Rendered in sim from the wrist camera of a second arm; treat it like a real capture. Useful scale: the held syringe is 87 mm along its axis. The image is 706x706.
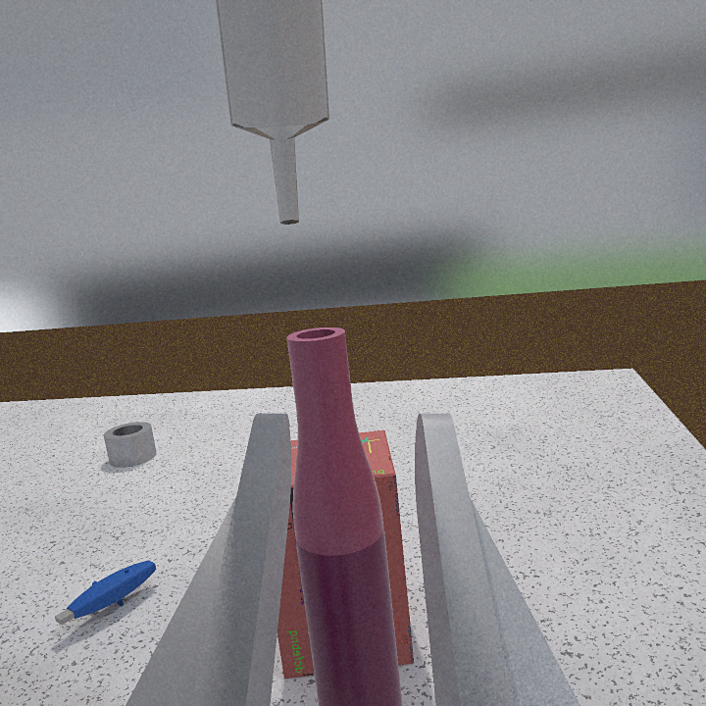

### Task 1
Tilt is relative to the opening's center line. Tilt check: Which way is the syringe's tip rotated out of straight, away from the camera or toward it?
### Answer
The tip is rotated 11° away from the camera.
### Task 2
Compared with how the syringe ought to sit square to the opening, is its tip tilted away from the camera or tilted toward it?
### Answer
Away from the camera
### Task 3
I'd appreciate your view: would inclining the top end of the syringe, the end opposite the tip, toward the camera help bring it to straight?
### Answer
No
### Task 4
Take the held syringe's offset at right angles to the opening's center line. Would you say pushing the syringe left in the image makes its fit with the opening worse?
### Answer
Yes
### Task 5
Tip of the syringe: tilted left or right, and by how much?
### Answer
Left by 2°
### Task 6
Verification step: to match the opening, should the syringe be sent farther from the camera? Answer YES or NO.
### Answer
YES
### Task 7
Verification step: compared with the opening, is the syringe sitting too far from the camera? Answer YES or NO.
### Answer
NO
